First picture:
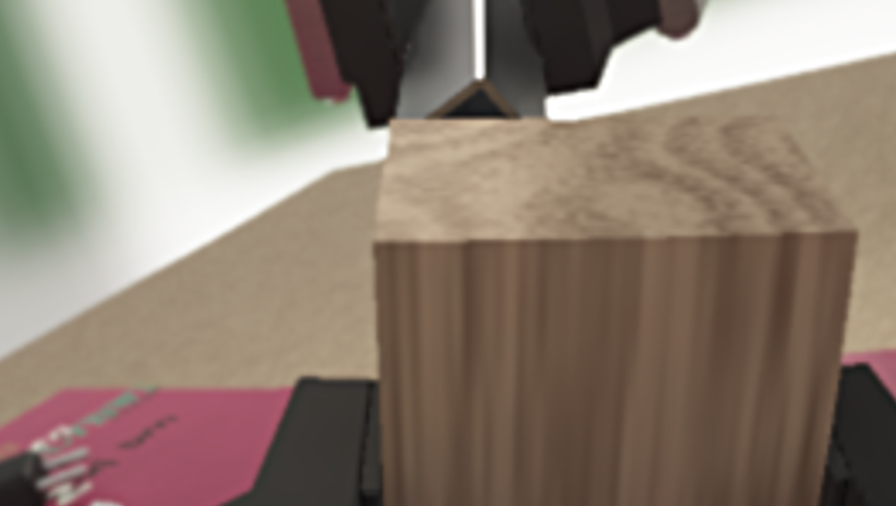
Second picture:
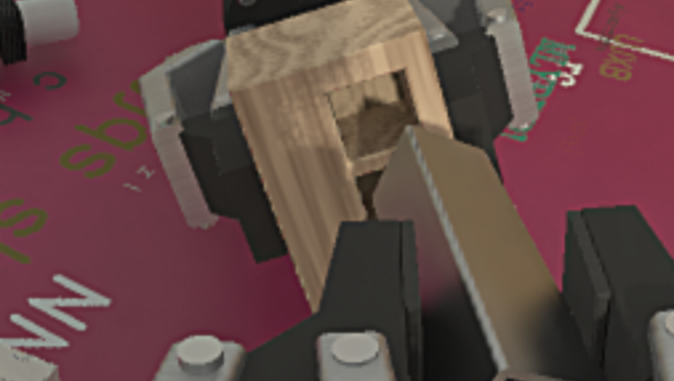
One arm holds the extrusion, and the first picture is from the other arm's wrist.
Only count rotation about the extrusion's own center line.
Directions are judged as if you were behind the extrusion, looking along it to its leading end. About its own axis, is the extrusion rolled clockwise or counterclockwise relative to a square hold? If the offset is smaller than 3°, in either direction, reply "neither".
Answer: clockwise

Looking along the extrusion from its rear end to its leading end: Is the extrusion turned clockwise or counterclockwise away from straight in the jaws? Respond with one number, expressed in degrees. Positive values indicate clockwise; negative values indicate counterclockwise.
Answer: 25.9

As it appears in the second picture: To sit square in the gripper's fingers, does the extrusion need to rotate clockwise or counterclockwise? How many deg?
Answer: 25.9° counterclockwise

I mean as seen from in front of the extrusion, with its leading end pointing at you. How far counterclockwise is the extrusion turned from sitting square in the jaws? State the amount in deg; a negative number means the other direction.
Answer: 25.9
